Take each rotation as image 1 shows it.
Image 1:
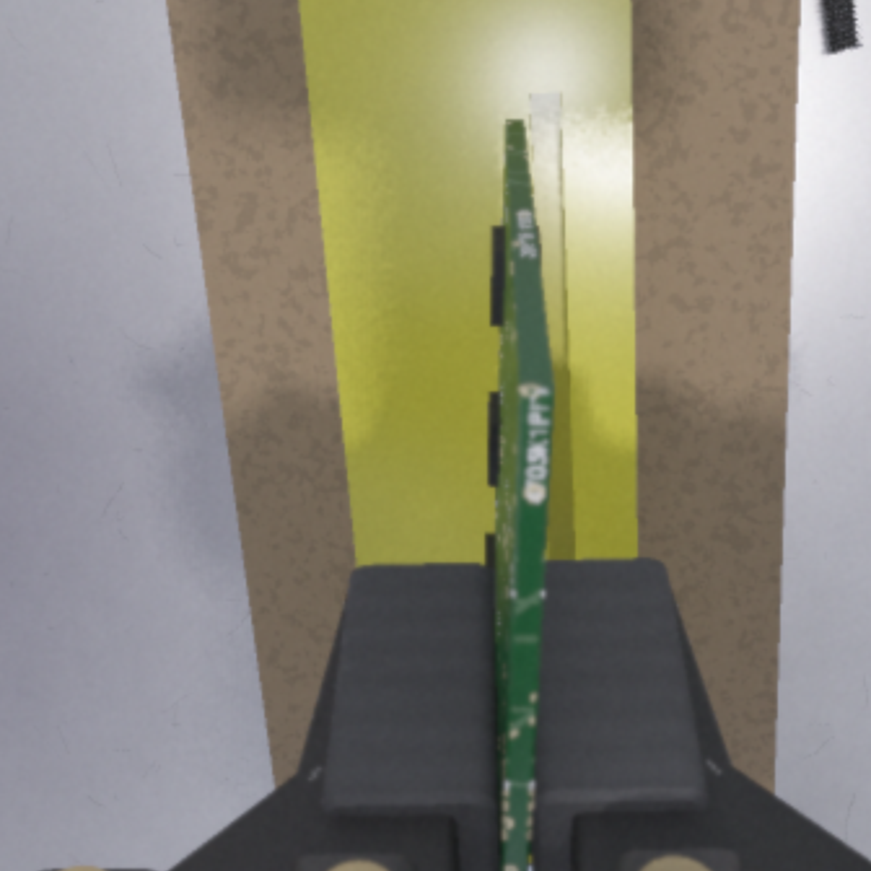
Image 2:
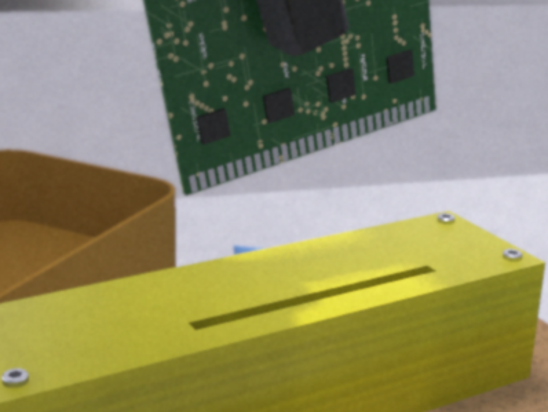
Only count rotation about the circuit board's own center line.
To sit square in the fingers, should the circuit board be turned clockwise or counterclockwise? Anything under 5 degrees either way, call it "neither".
neither
